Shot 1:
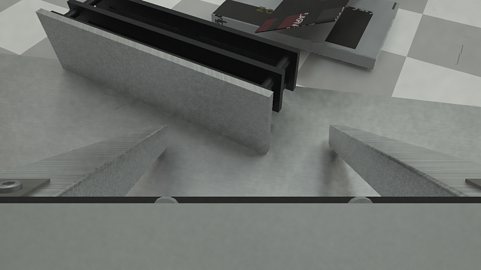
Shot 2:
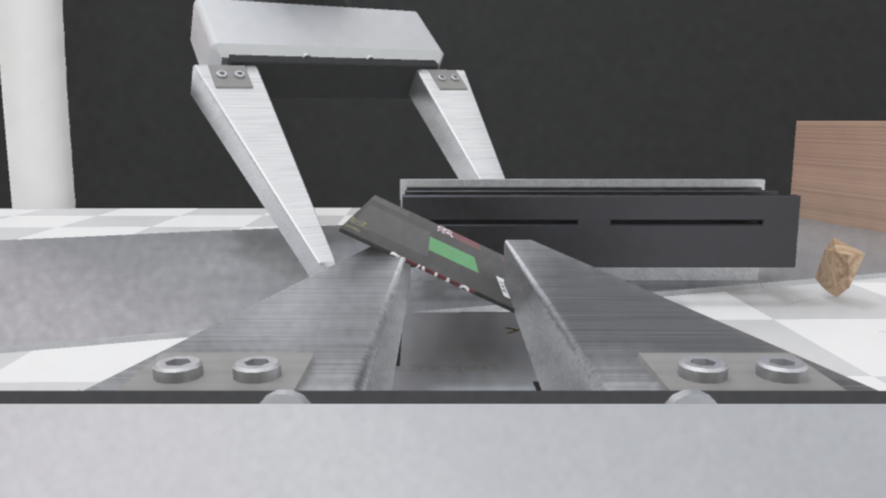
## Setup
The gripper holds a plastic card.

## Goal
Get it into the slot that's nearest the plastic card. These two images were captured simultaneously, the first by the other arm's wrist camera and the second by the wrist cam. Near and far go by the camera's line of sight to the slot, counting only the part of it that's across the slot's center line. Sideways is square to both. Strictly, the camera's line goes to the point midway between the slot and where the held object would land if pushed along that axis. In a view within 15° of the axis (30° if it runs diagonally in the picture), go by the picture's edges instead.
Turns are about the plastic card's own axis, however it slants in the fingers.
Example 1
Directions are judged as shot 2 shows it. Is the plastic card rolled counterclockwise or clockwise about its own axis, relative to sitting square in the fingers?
Clockwise

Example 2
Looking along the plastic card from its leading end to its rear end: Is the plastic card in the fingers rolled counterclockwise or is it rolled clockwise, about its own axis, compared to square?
Counterclockwise

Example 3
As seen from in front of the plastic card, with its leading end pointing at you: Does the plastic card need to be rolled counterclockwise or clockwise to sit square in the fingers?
Clockwise

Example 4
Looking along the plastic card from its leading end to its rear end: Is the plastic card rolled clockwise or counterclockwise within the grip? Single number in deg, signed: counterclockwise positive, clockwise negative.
25
